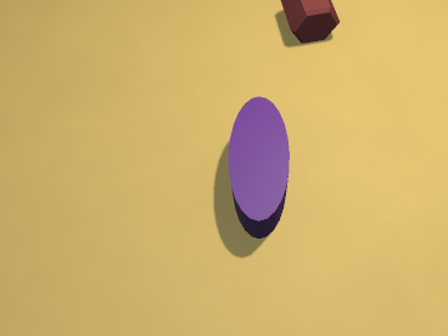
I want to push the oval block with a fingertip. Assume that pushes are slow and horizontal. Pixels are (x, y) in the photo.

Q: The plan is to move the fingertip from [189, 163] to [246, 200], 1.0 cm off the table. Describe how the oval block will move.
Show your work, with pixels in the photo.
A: In the photo, it goes mostly right.
The center of mass is at [259, 166]. Projected to the push's height, it's at [259, 172].
The push's line passes below the center of mass.
Pushing right, below the center of mass, turns it counterclockwise.
Answer: It slides, and turns counterclockwise by about 25° (seen from above).
